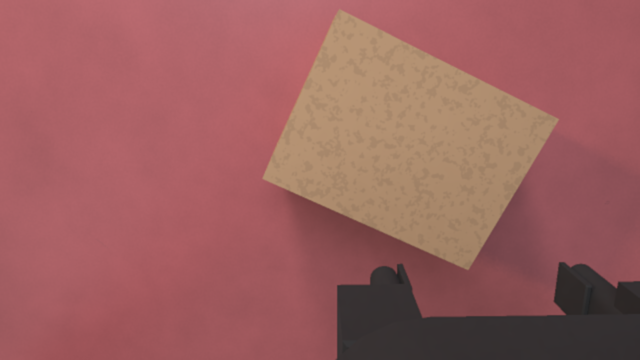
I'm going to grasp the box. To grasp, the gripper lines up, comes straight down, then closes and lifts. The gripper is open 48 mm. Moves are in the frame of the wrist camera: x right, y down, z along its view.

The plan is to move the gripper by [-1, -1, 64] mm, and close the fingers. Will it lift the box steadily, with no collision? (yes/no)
no
